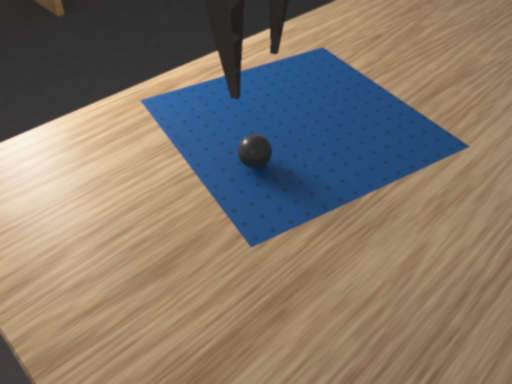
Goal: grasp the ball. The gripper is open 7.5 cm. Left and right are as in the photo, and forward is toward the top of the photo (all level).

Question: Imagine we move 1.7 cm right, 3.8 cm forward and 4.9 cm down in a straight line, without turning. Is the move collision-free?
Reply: Yes
